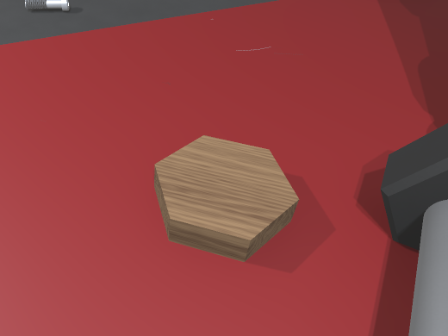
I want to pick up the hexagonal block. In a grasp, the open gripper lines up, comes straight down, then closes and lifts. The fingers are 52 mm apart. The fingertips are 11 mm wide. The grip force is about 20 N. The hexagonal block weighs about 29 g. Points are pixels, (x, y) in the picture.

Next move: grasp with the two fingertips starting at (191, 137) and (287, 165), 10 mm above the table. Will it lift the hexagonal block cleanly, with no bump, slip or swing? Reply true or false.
false
